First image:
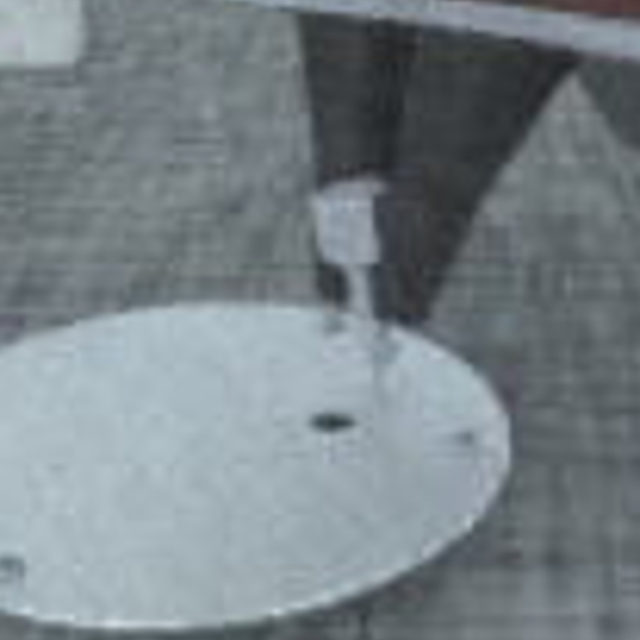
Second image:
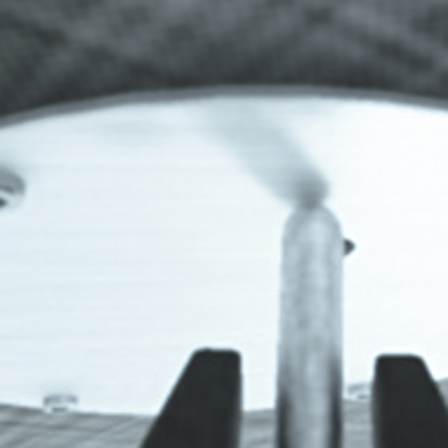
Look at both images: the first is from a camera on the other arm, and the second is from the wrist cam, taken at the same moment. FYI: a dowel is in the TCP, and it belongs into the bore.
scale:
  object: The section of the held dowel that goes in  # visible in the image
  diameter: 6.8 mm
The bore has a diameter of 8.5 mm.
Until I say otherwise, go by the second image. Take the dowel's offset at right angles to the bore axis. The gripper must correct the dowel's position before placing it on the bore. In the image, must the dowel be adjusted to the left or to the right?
To the right
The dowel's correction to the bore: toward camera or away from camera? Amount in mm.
Away from camera, 13.3 mm.
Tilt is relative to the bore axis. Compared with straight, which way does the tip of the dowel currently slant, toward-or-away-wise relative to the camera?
Toward the camera
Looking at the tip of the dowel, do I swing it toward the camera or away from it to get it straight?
Away
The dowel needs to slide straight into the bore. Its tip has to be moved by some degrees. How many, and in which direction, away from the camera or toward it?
5 degrees, away from the camera.
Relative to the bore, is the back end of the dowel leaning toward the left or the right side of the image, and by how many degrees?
Toward the left side, 6 degrees
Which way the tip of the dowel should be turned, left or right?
It should be turned to the left.
